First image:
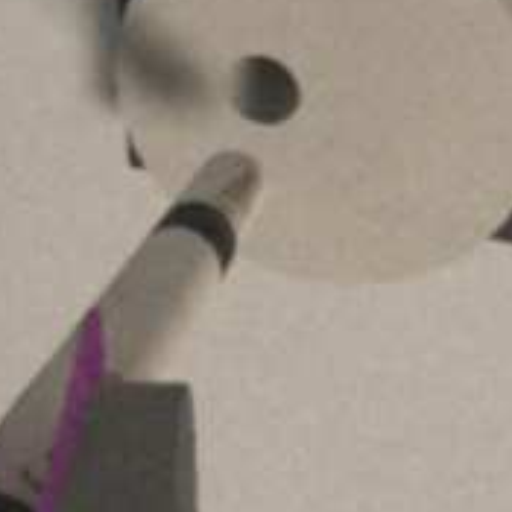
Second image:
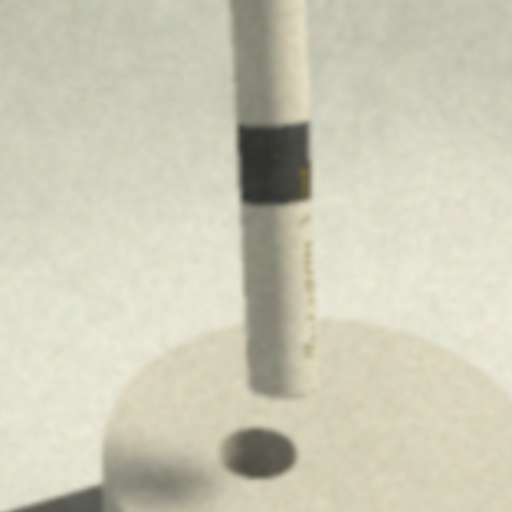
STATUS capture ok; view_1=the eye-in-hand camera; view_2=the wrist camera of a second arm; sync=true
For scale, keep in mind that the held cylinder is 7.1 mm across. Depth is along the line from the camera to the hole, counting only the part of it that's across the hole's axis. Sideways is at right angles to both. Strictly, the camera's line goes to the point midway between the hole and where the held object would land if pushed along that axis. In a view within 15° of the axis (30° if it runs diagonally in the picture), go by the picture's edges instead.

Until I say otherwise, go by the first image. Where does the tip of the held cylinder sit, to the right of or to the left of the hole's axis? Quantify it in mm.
1.9 mm right
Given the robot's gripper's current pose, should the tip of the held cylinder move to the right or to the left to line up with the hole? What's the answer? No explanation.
left
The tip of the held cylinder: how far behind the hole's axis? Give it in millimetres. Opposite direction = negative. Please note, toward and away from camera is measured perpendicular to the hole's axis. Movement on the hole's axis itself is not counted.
3.6
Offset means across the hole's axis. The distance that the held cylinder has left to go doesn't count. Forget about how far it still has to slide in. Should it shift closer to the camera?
Yes
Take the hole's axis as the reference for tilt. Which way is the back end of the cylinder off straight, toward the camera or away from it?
Toward the camera, by 22°.
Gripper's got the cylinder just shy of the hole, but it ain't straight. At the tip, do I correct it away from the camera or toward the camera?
Toward
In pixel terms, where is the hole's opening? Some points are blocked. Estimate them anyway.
(261, 90)
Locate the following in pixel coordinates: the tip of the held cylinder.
(233, 183)
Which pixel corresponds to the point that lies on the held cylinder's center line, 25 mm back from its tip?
(183, 259)
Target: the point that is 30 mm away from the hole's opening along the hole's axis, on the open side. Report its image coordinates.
(168, 265)
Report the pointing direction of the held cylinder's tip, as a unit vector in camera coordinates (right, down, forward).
[0.15, -0.40, 0.91]
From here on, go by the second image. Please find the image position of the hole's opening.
(257, 453)
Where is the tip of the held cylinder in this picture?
(283, 390)
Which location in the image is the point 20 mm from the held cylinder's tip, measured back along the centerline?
(275, 195)
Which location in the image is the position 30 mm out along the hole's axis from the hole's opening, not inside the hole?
(268, 217)
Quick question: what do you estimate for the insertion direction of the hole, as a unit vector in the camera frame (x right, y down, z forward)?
[0.00, 0.82, 0.57]
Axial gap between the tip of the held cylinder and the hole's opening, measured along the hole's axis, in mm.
11.4 mm
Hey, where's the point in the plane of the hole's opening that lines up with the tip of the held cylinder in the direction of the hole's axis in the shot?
(279, 475)
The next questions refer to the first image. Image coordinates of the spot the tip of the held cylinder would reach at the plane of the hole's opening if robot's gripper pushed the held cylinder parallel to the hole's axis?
(264, 123)
